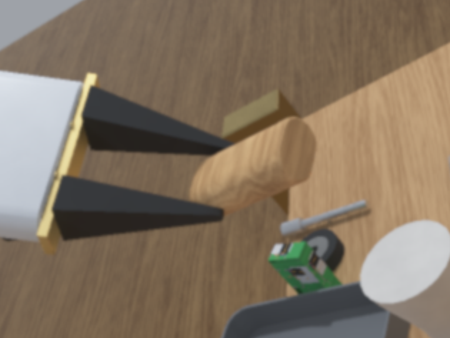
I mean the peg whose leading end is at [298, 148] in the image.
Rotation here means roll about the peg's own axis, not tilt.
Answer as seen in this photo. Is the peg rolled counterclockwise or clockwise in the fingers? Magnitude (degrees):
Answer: 4° clockwise
